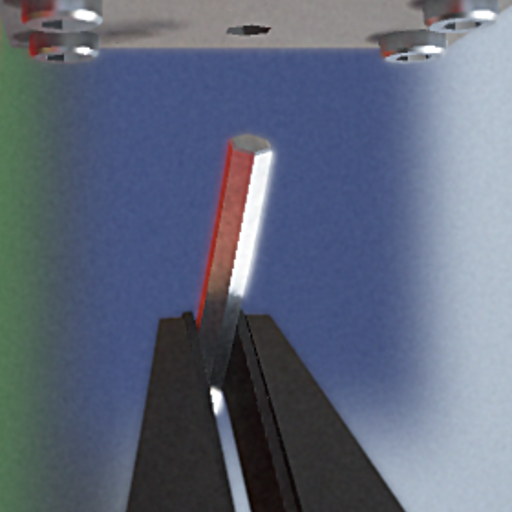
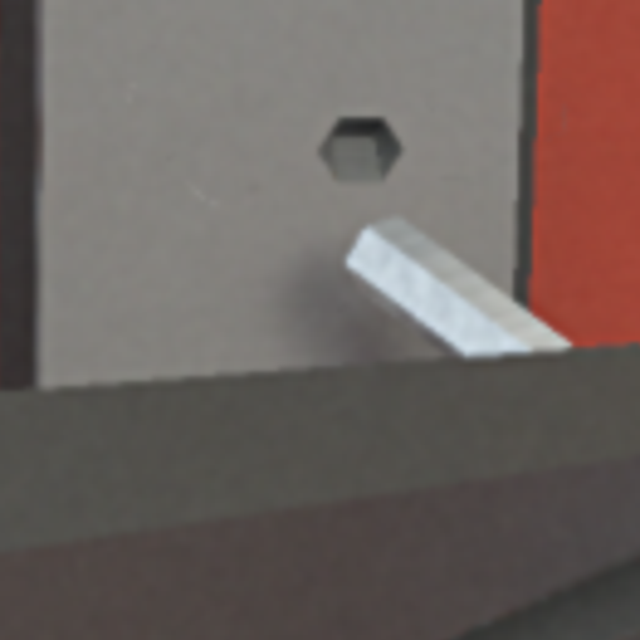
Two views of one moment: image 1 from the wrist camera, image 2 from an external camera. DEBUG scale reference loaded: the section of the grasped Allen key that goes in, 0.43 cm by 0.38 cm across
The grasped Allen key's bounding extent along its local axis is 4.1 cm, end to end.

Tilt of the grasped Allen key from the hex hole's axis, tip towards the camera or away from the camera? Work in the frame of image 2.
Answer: Towards
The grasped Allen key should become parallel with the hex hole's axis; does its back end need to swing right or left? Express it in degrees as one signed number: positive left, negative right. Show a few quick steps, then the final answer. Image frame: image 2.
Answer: Tip at [375, 250]
10 mm back along its center line: [499, 343]
If it were straight, that would be at [391, 349]
The difference has a component of 108.0 px right
At about 19.91 px/mm, that's 108.0 / 19.91 = 5.4 mm
Its back end leans asin(5.4 / 10) = 33° that way, so its tip points left
Final answer: 33
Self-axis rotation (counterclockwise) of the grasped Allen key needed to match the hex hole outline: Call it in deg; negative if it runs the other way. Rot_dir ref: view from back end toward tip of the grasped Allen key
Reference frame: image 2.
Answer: 5
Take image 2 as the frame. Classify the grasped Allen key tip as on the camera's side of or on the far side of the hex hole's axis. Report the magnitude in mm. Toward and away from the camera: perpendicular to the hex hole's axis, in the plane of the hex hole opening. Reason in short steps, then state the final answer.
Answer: Image 2: tip at [375, 250], hex hole at [360, 150]
Image 1: tip at [251, 142], hex hole at [248, 30]
Let g be the gap along the axis, d the offset away from image 2's camera, and s the offset to the right in image 2
s ≈ -0.1 mm
In image 2 it looks 5.2 mm out along the axis: 0.49 g + 0.87 d = 5.2
In image 1 it looks 10.2 mm out along the axis: 0.98 g + 0.22 s = 10.2
Solving: g = 10.4 mm, d = 0.1 mm
Final answer: Far side, 0.1 mm
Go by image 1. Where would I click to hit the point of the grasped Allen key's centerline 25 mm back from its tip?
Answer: [209, 355]
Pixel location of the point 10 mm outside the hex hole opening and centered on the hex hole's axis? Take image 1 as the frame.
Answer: [251, 137]
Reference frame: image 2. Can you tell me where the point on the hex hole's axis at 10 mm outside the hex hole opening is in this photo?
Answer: [375, 245]
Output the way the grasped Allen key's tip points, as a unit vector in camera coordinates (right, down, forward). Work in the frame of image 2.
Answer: [-0.62, -0.41, 0.67]
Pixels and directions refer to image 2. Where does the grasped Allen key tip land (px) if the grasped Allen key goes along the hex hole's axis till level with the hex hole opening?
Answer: [359, 150]
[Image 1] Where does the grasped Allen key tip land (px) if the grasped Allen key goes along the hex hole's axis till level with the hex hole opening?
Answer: [248, 30]
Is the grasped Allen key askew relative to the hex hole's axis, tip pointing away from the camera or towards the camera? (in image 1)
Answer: Towards
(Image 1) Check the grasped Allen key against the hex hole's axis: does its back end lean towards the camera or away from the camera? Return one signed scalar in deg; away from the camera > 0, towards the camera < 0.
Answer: 33
